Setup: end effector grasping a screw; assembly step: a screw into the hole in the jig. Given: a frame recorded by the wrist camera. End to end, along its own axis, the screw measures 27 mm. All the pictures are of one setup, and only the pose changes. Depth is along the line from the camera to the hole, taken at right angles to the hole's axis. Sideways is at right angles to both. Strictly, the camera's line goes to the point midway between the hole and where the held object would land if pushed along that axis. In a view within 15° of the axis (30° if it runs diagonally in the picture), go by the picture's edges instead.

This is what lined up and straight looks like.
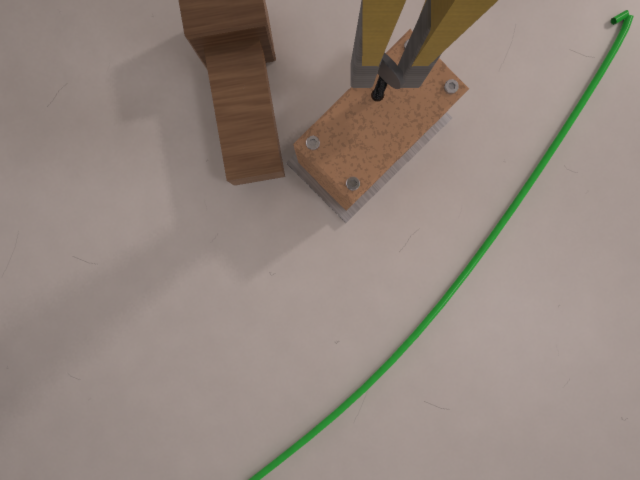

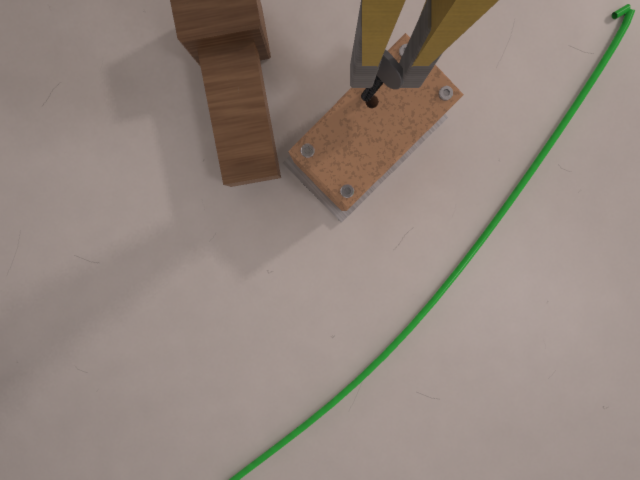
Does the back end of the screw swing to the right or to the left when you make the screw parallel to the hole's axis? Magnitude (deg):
left, 8 deg

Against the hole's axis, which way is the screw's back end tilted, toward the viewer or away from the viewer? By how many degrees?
away, 11 deg

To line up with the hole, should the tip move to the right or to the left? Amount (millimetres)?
right, 3.0 mm

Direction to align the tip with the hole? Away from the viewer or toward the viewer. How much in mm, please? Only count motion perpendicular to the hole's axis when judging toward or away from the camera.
toward, 0.5 mm

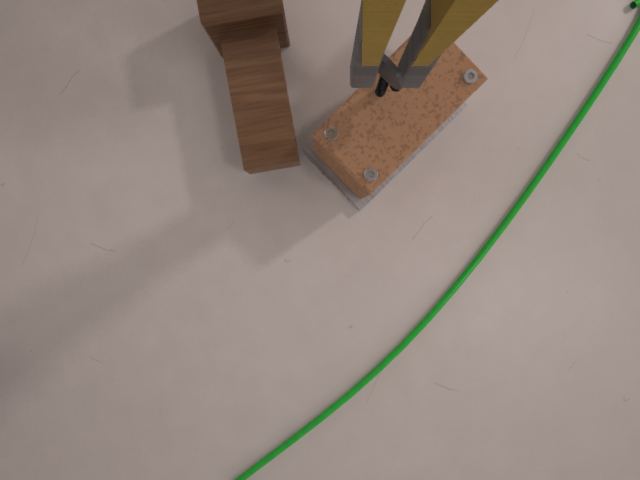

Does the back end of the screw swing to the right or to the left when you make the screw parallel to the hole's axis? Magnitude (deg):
right, 2 deg

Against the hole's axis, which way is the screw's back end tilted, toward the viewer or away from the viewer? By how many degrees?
toward, 1 deg

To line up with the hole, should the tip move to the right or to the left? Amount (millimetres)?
right, 4.2 mm

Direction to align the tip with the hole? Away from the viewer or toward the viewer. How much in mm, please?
away, 5.3 mm

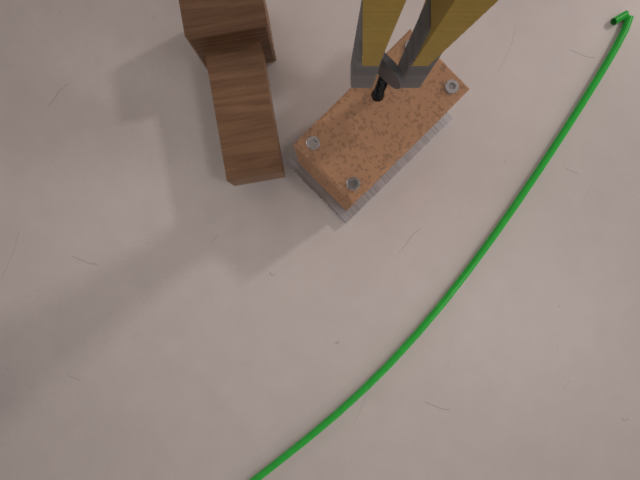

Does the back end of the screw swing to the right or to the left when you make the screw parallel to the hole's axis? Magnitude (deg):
0 deg

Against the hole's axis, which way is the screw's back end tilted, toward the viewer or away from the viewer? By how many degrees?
0 deg

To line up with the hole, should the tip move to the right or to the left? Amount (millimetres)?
right, 0.1 mm

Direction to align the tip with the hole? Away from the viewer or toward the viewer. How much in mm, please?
0.0 mm

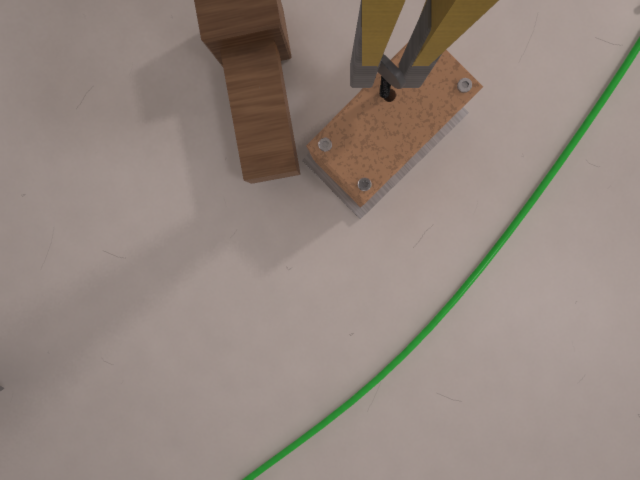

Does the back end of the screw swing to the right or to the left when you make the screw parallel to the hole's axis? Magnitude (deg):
right, 3 deg

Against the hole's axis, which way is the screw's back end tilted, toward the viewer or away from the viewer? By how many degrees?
0 deg

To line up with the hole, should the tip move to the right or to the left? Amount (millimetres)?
right, 2.2 mm

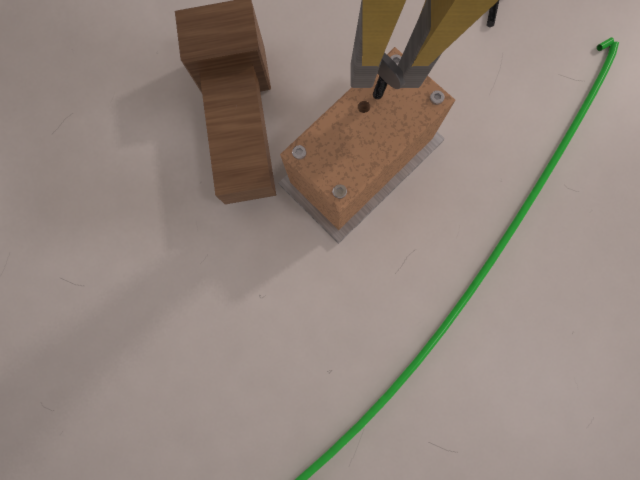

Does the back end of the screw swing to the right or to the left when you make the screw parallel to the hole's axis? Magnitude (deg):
left, 4 deg

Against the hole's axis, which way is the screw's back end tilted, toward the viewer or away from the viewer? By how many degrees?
toward, 9 deg

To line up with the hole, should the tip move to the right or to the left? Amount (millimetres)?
left, 4.5 mm

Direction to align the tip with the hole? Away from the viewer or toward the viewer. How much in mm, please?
toward, 4.6 mm

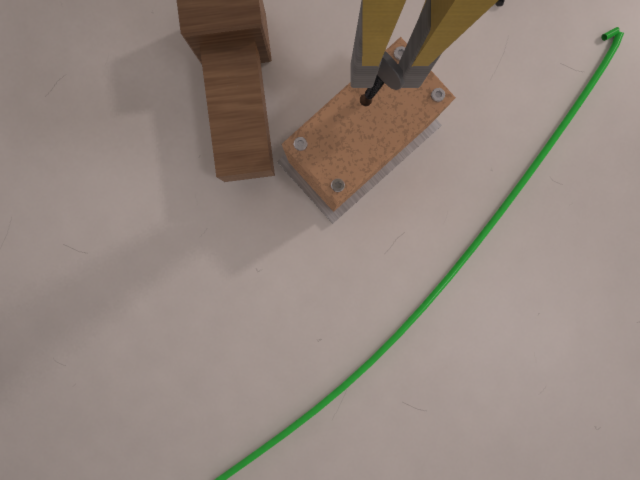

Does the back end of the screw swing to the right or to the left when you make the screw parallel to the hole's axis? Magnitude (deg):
left, 8 deg

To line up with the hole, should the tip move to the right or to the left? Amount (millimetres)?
left, 0.7 mm

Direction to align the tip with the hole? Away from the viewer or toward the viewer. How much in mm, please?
toward, 0.9 mm

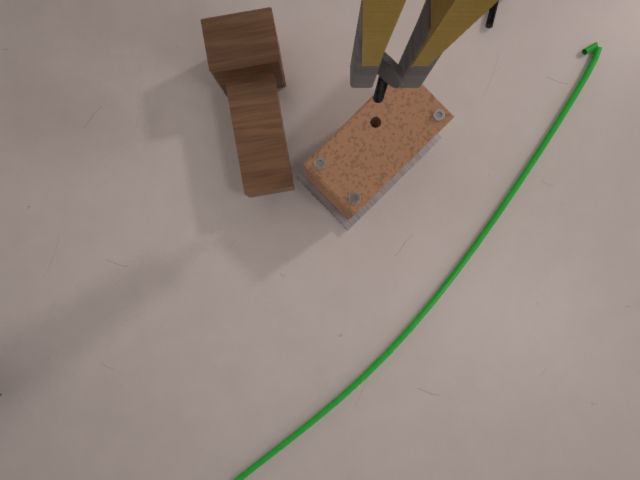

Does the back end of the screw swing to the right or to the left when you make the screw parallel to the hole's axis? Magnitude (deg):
right, 3 deg

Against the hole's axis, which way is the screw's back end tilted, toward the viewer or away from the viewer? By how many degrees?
away, 4 deg

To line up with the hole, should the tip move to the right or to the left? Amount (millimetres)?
right, 3.0 mm

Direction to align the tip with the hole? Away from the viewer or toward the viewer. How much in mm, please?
toward, 0.3 mm
